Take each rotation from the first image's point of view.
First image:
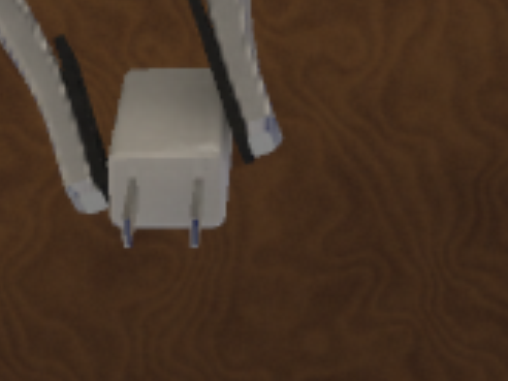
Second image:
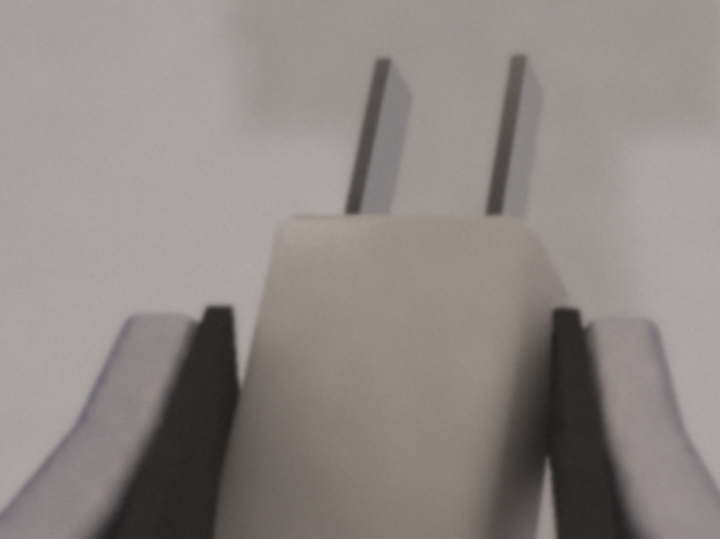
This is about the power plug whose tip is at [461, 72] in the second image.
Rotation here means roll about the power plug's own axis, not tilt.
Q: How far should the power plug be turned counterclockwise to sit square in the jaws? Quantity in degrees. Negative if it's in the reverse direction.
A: 17
